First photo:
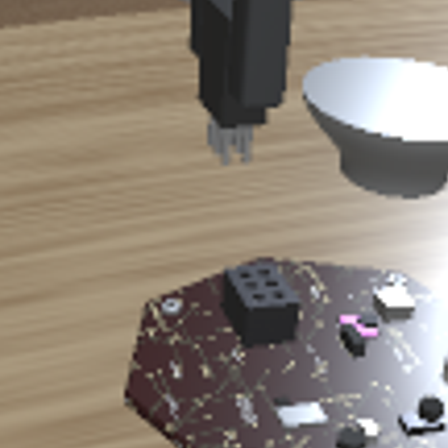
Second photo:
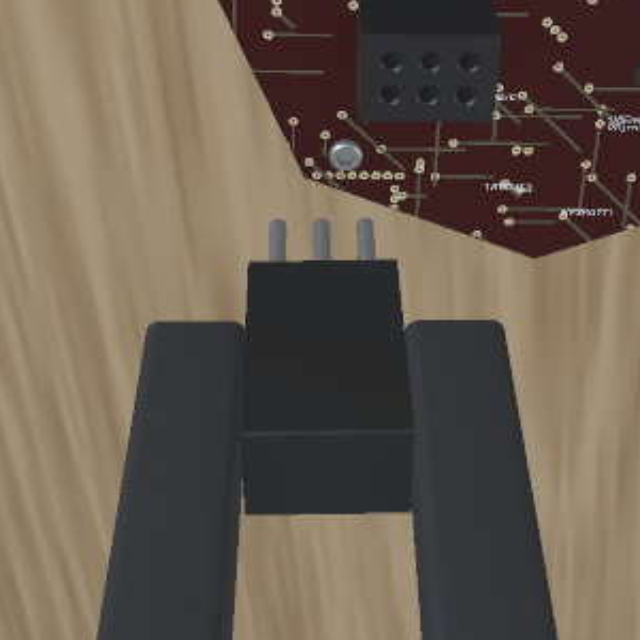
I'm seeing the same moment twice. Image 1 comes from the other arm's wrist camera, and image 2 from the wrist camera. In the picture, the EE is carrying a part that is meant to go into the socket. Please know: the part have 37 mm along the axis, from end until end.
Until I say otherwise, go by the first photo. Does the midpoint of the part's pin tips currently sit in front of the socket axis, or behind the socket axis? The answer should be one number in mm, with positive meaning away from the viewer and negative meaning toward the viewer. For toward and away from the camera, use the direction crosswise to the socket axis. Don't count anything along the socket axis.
11.2
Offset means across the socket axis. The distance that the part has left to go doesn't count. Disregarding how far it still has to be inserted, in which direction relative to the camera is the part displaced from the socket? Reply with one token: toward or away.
away
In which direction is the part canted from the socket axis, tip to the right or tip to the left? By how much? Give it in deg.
0 degrees
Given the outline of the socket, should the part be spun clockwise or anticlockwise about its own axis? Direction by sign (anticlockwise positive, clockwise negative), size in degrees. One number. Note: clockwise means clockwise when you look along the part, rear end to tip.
-1
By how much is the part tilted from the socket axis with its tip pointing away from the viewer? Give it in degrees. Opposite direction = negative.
0
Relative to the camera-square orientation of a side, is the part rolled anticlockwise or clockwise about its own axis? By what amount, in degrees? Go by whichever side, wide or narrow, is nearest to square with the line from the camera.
Hard to tell from this view: probably between 3 degrees clockwise and 34 degrees anticlockwise. A closer look or another angle would help.
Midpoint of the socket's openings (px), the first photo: x=261, y=284
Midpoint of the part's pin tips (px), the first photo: x=228, y=153
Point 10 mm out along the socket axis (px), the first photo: x=265, y=249
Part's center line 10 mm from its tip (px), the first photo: x=231, y=115
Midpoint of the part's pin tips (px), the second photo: x=321, y=242
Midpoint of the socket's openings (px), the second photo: x=428, y=79
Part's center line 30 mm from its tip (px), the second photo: x=326, y=421
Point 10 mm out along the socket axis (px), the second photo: x=434, y=118
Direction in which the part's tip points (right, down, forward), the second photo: [-0.02, -0.55, 0.83]
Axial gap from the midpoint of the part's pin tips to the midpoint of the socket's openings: 28.9 mm
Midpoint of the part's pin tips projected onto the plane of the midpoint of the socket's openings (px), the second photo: x=319, y=115
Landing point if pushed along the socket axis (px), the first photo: x=220, y=256
